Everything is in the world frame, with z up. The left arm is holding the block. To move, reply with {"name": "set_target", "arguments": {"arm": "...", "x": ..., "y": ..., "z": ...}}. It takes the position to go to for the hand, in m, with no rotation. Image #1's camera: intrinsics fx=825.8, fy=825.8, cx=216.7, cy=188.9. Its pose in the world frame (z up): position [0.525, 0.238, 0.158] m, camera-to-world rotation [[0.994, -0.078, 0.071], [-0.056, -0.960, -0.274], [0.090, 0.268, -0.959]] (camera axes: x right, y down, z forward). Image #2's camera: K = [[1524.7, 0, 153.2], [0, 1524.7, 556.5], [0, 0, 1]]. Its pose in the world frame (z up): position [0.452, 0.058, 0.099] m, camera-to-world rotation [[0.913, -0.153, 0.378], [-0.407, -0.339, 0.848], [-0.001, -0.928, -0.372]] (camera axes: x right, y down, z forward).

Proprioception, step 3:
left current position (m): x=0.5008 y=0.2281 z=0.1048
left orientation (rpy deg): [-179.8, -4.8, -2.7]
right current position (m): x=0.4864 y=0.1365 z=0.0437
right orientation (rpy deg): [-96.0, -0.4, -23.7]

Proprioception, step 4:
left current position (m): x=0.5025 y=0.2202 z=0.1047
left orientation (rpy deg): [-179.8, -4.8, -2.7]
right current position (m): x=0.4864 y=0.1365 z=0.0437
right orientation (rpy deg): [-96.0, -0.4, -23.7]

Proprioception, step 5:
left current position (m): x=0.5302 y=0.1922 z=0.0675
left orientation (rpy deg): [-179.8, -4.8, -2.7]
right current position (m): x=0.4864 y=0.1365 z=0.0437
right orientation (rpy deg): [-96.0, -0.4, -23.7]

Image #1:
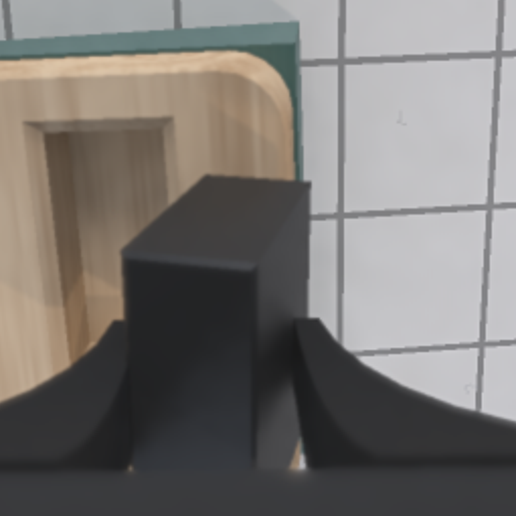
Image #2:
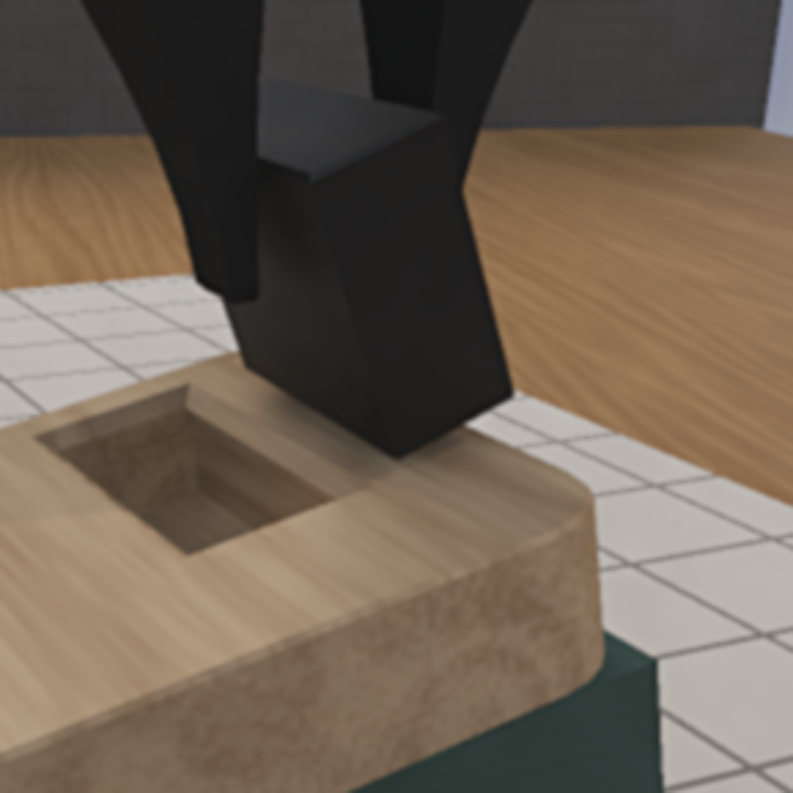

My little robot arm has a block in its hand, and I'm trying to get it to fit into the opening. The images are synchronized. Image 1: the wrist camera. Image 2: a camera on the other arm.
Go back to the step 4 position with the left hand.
{"name": "set_target", "arguments": {"arm": "left", "x": 0.5025, "y": 0.2202, "z": 0.1047}}

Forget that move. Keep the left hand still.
{"name": "set_target", "arguments": {"arm": "left", "x": 0.5302, "y": 0.1922, "z": 0.0675}}

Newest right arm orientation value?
[-96.0, -0.4, -23.7]

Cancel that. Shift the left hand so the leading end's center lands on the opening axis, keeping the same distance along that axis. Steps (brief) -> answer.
Now at x=0.5302 y=0.1922 z=0.0675
Move by x=-0.0202 y=0.0043 z=-0.0041
x: 0.5302 - 0.0202 = 0.5100
y: 0.1922 + 0.0043 = 0.1965
z: 0.0675 - 0.0041 = 0.0634
Answer: {"name": "set_target", "arguments": {"arm": "left", "x": 0.5100, "y": 0.1965, "z": 0.0634}}
